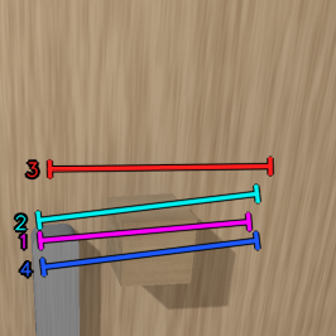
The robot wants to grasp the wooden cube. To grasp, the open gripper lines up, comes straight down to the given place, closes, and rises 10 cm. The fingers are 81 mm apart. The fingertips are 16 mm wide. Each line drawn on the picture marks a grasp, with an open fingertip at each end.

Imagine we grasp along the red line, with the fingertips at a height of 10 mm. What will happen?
The fingers miss it, and close on air.
